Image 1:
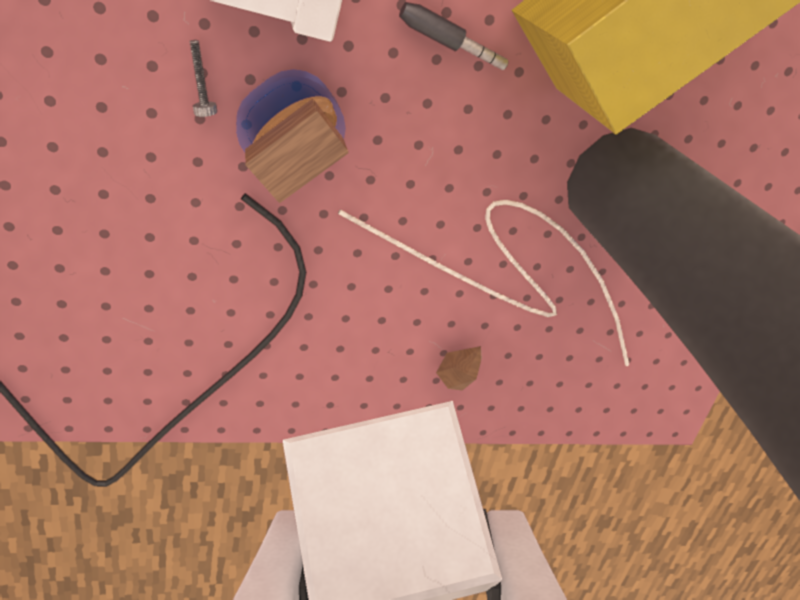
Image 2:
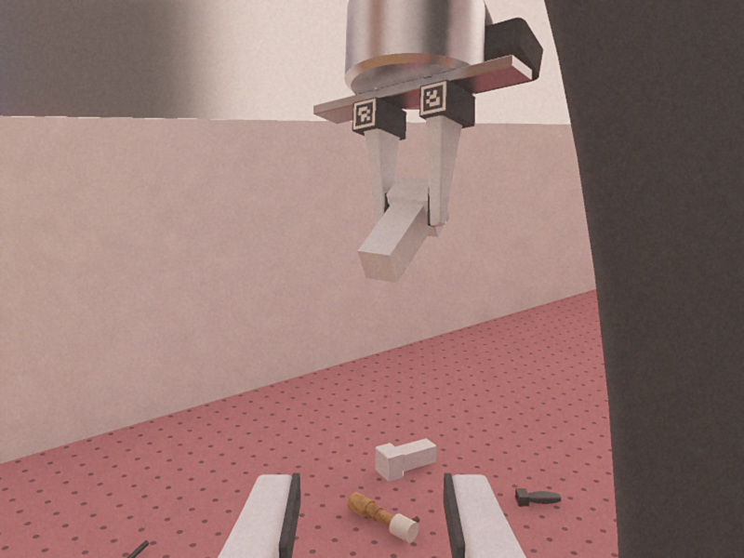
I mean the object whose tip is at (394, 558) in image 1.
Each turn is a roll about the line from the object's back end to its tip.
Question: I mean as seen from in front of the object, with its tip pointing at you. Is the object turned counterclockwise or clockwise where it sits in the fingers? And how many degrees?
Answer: clockwise, 13°

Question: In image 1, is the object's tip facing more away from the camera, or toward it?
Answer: away

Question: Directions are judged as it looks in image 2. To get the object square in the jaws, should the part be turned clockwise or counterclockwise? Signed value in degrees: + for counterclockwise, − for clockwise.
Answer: 13

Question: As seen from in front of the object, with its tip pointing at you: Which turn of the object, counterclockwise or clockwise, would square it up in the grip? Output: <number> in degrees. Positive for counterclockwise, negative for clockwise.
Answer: 13

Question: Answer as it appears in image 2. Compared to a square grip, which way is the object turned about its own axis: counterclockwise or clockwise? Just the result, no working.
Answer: clockwise
